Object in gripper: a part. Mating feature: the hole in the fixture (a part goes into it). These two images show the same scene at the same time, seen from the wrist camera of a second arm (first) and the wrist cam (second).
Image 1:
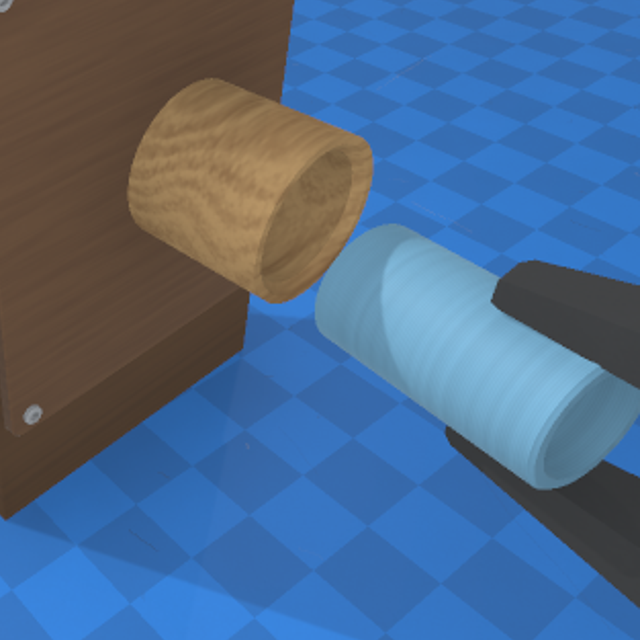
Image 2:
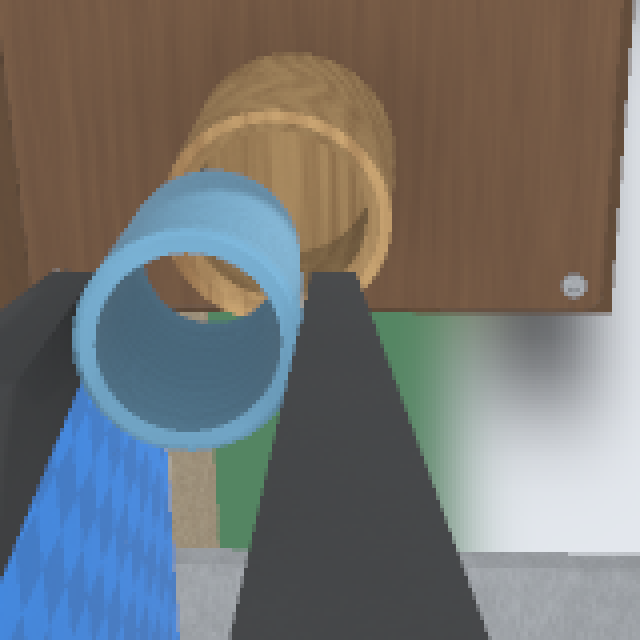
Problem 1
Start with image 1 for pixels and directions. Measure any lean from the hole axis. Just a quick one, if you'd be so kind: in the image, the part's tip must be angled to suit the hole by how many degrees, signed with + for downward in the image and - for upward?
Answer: +4°
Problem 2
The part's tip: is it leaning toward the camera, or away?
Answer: away
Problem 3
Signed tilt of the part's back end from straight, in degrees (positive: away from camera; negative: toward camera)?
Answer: -13°
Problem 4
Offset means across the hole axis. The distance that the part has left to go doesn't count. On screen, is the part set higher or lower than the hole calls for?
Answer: lower
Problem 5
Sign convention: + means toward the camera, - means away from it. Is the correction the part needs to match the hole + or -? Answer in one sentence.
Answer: The correction is +.
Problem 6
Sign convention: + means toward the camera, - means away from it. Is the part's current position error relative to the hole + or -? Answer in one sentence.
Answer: The error is -.
